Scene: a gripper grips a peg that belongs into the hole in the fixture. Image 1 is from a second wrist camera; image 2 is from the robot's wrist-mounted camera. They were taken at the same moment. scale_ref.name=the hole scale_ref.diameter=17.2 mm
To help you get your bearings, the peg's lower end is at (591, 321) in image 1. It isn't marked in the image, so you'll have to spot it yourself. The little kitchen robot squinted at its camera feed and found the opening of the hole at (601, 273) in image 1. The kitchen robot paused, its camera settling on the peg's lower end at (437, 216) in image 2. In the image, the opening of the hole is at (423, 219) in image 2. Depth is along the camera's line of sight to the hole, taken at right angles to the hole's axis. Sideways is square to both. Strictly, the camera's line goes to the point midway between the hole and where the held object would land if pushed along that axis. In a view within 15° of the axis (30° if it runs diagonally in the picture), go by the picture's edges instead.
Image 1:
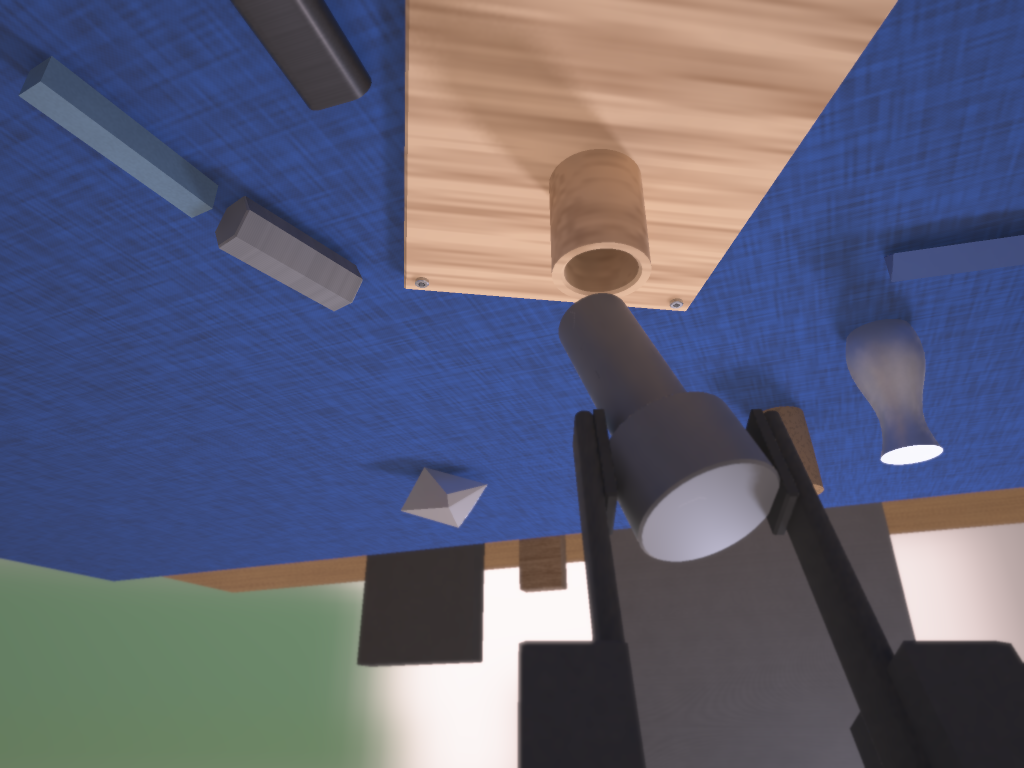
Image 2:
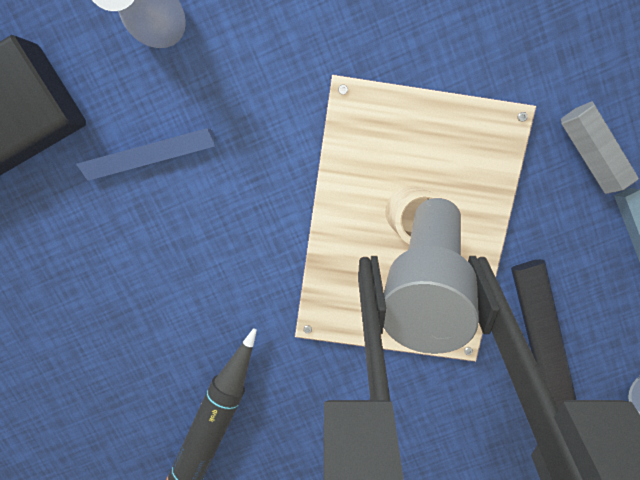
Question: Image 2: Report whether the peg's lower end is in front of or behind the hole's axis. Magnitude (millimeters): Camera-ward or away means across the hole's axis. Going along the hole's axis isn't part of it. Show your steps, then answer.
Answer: Image 2: tip at (437, 216), hole at (423, 219)
Image 1: tip at (591, 321), hole at (601, 273)
Let g be the gap along the axis, d the offset away from image 2's camera, and s the offset downward in image 2
s ≈ -3.9 mm
In image 2 it looks 3.4 mm out along the axis: 0.28 g + 0.96 d + 0.04 s = 3.4
In image 1 it looks 10.5 mm out along the axis: 0.82 g - 0.37 d - 0.45 s = 10.5
Solving: g = 10.9 mm, d = 0.5 mm
Final answer: behind, 0.5 mm
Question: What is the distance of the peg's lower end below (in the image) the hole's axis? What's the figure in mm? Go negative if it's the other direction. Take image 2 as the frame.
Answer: -3.9
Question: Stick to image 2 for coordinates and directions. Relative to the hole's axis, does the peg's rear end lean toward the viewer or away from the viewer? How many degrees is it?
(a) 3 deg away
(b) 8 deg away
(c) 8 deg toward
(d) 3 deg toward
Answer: d
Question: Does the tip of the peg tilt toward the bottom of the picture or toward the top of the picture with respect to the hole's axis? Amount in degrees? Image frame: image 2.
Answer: up, 27 deg
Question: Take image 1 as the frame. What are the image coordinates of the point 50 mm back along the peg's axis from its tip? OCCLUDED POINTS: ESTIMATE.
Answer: (692, 484)
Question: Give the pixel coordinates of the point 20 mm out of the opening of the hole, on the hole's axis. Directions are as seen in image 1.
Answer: (606, 349)
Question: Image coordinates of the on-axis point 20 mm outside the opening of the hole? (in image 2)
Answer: (437, 228)
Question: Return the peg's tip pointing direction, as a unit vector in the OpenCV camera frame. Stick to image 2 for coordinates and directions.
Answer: [0.27, -0.53, 0.80]
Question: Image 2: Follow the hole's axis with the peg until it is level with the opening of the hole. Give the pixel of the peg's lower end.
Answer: (430, 212)
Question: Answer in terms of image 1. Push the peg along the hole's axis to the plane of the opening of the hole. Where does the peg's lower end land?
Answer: (589, 281)
